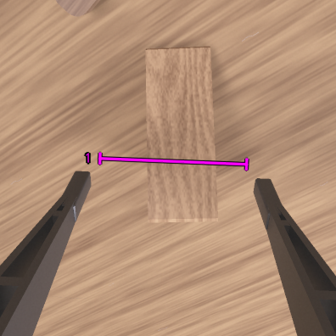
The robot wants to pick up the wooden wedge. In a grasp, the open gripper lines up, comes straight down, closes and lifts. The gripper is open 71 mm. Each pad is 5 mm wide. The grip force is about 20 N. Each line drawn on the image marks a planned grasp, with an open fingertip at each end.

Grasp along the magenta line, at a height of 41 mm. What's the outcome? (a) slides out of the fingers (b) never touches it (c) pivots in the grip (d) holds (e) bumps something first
b
